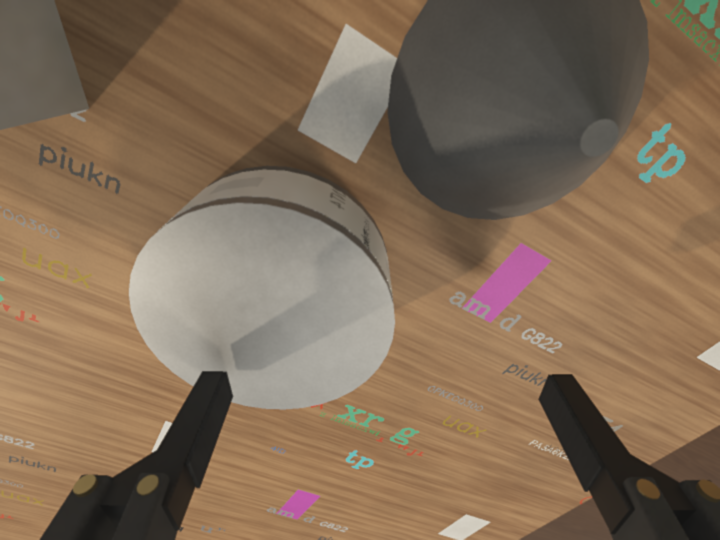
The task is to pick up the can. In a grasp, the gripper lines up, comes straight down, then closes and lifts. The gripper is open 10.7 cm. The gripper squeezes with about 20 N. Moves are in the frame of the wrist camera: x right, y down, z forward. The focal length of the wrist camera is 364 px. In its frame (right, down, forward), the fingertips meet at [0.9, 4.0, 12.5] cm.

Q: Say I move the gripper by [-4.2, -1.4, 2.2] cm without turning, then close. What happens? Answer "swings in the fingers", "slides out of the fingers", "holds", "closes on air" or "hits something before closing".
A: holds
